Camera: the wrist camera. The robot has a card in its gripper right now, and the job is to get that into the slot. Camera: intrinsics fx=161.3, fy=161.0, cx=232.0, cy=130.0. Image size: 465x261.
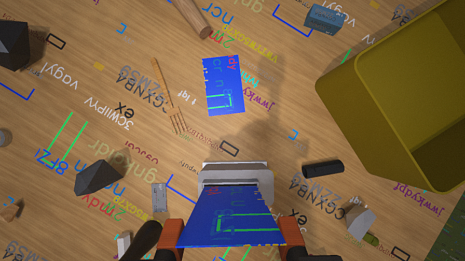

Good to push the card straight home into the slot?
Yes. It's lined up and straight, so push it straight in.

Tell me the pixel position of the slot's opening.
(230, 185)

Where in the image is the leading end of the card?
(230, 186)

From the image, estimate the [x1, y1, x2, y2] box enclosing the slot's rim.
[204, 184, 256, 186]

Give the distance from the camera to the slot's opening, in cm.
17.8 cm

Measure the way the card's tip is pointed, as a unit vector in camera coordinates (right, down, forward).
[-0.02, 0.02, 1.00]

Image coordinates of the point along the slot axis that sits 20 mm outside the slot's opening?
(230, 192)

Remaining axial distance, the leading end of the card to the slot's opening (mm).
Unclear from this far: roughly 0 to 10 mm. A closer look would settle it.

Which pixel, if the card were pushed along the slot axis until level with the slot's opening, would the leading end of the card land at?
(230, 185)
